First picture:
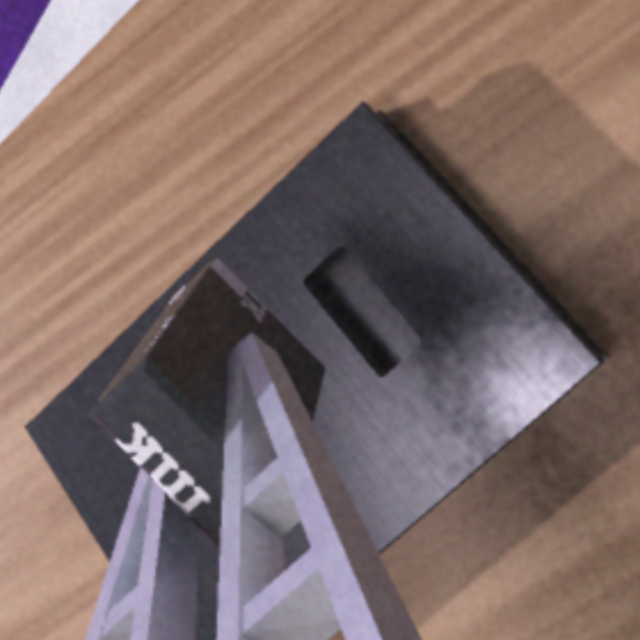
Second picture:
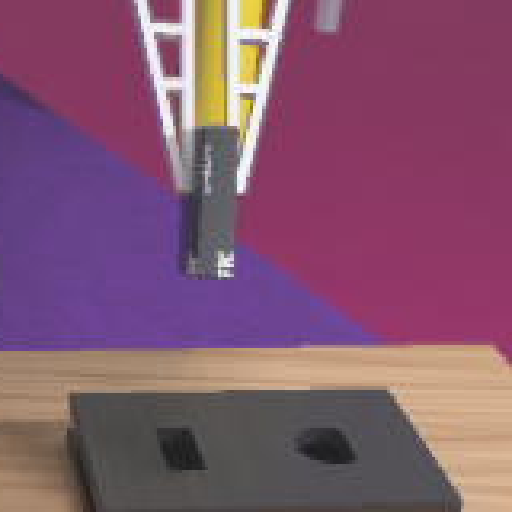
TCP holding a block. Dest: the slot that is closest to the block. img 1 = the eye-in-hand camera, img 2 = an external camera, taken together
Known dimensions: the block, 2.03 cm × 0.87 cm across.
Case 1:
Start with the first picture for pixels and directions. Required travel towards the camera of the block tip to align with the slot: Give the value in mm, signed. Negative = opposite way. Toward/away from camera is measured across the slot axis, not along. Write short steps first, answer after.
The first picture: tip at (249, 331), slot at (360, 310)
The second picture: tip at (203, 276), slot at (179, 448)
Let g be the gap along the axis, d the offset away from the first picture's camera, and s the offset downward in the first picture
s ≈ 1.0 mm
In the first picture it looks 14.7 mm out along the axis: 0.28 g + 0.96 d - 0.01 s = 14.7
In the second picture it looks 42.1 mm out along the axis: 0.86 g - 0.16 d + 0.48 s = 42.1
Solving: g = 48.6 mm, d = 1.1 mm
Final answer: 1.1
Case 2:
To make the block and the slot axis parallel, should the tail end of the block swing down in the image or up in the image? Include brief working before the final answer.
Tip at (249, 331)
30 mm back along its center line: (200, 436)
If it were straight, that would be at (140, 346)
The difference has a component of 96.3 px down in the image
At about 10.06 px/mm, that's 96.3 / 10.06 = 9.6 mm
Its tail end leans asin(9.6 / 30) = 19° that way, so its tip points up in the image
Final answer: Up
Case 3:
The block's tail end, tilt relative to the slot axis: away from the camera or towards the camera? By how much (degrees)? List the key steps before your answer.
Tip at (249, 331)
30 mm back along its center line: (200, 436)
If it were straight, that would be at (140, 346)
The difference has a component of 42.3 px towards the camera
At about 8.65 px/mm, that's 42.3 / 8.65 = 4.9 mm
Its tail end leans asin(4.9 / 30) = 9° that way, so its tip points away from the camera
Final answer: 9° towards
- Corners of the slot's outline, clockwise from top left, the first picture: (301, 281), (341, 243), (423, 341), (380, 380)
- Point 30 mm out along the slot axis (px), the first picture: (302, 317)
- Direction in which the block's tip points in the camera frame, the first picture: [0.17, -0.12, 0.98]
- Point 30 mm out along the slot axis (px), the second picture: (190, 345)
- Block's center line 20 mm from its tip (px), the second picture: (208, 193)
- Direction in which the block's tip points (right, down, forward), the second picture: [-0.04, 0.99, 0.14]
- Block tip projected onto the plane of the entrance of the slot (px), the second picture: (185, 448)
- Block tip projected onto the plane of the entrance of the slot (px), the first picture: (355, 317)
